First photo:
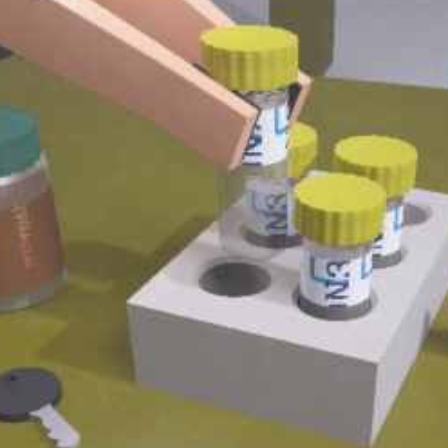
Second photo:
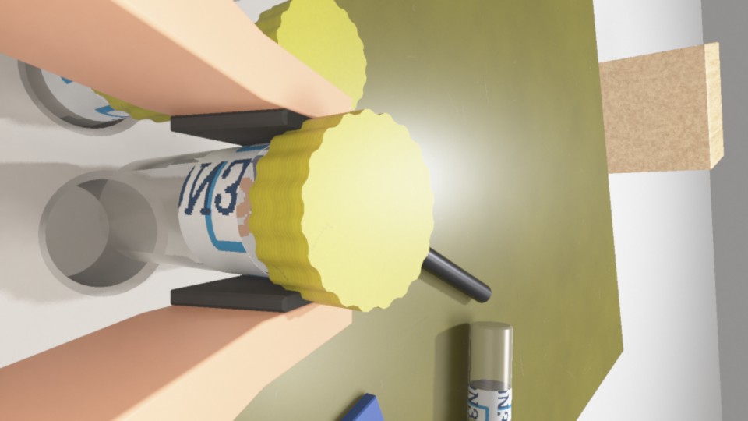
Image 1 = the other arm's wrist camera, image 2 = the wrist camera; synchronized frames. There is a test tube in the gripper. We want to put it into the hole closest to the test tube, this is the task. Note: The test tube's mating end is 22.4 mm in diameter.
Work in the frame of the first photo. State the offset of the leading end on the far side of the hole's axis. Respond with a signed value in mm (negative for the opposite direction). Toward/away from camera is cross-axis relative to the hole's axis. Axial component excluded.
2.0

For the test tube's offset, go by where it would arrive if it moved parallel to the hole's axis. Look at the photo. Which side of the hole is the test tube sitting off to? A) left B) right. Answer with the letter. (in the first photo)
B

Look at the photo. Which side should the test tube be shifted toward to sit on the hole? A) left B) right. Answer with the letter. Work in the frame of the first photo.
A
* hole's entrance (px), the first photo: [235, 275]
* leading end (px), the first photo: [253, 245]
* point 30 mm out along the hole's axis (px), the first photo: [232, 192]
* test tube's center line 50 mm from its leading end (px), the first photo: [250, 94]
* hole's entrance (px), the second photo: [109, 233]
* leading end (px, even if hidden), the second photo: [149, 210]
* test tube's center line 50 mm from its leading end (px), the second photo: [300, 210]
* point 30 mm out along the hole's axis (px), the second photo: [177, 237]
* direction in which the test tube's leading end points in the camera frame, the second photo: [-0.75, 0.00, 0.66]
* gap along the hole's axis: 9.9 mm
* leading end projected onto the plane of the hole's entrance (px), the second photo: [128, 210]
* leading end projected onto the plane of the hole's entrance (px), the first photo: [254, 271]

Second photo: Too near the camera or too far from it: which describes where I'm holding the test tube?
Too far from it.

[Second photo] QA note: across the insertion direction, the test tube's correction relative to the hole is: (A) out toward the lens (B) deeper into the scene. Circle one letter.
A
